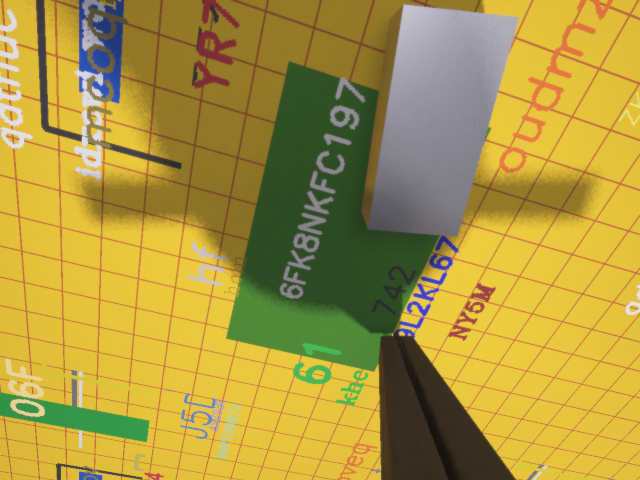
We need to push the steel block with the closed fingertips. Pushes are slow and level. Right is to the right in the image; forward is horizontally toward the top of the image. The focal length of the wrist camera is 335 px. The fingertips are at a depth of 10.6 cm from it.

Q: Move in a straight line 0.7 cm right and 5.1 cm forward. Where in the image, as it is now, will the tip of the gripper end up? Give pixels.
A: (440, 188)

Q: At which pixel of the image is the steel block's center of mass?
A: (425, 132)

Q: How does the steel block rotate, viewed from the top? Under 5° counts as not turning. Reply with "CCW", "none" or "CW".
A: CCW

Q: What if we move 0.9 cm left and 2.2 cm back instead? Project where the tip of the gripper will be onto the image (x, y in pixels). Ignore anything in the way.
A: (362, 396)
